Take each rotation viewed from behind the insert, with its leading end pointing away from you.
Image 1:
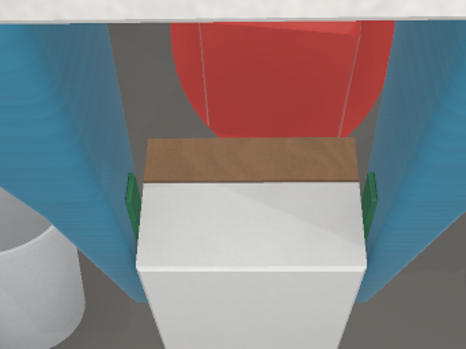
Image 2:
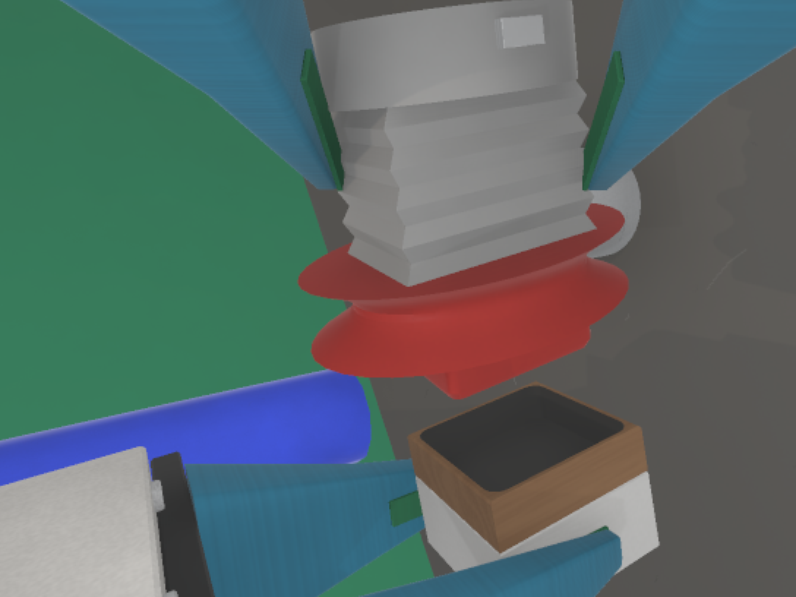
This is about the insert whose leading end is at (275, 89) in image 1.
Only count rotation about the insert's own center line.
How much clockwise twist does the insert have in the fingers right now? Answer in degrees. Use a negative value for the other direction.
-31

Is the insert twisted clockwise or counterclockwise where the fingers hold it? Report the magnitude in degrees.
31 degrees counterclockwise
